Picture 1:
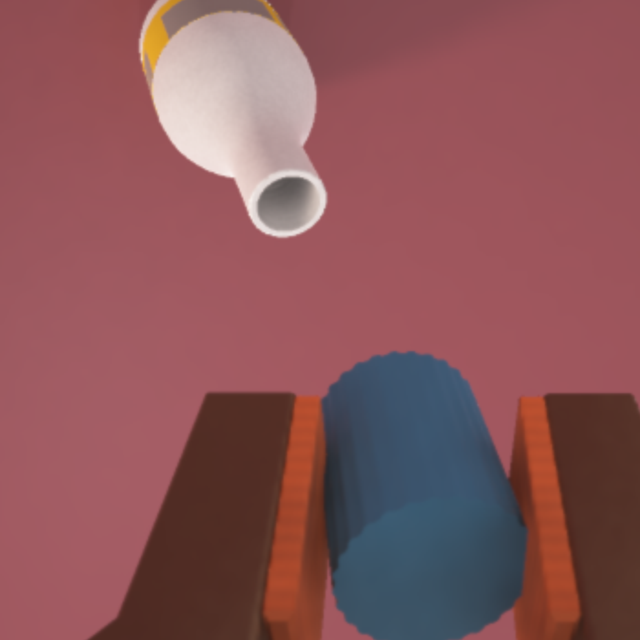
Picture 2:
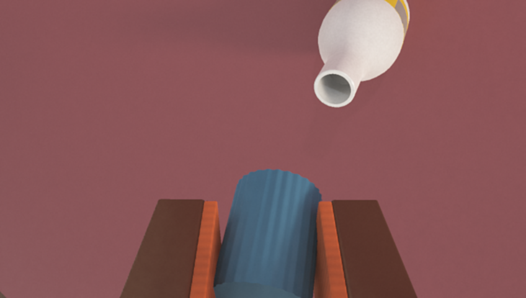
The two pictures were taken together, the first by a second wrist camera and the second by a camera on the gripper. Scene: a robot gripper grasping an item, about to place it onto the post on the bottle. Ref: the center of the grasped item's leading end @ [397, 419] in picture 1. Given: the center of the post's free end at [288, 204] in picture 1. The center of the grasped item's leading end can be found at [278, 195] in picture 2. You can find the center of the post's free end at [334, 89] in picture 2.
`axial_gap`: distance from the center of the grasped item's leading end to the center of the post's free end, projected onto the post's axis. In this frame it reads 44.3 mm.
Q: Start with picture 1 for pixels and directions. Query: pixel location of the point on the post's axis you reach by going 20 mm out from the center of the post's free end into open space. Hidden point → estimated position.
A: [328, 286]
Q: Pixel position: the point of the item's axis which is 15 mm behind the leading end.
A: [421, 519]
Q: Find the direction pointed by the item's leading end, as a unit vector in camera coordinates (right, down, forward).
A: [-0.16, -0.47, 0.87]
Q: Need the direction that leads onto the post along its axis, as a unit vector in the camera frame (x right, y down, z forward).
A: [-0.36, -0.61, 0.71]
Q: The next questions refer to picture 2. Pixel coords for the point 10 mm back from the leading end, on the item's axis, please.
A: [270, 240]
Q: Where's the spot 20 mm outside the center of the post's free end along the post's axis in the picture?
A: [314, 128]
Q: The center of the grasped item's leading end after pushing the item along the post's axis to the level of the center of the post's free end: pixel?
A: [332, 90]
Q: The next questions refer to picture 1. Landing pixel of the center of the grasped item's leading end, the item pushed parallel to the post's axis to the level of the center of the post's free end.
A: [291, 201]
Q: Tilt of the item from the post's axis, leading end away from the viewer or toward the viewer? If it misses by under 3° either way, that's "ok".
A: away
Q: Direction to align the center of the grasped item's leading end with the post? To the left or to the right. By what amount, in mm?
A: 0.5 mm left
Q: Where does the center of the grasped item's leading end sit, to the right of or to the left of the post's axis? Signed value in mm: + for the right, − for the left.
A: 0.5
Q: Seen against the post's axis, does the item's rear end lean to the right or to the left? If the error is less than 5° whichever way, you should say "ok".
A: left
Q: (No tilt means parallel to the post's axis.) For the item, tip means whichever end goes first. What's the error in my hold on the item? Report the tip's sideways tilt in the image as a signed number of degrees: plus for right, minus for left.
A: 8°
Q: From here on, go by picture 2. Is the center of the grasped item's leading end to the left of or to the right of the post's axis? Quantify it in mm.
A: 0.2 mm left
